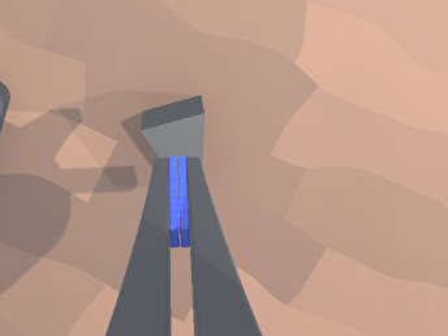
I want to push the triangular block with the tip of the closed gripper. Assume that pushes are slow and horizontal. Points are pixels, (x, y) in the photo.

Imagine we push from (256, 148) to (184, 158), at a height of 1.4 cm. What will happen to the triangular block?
It slides, and turns clockwise by about 35° (seen from above).
